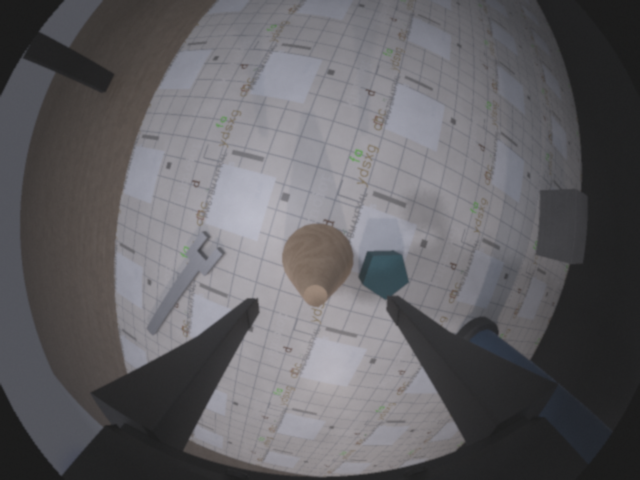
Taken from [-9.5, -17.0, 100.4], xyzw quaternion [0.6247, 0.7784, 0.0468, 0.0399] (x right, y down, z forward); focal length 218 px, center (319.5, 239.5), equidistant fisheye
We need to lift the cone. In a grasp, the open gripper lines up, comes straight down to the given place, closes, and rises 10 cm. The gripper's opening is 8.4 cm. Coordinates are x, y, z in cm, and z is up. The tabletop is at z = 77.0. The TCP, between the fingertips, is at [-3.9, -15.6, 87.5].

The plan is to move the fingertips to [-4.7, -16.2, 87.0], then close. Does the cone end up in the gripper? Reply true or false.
true
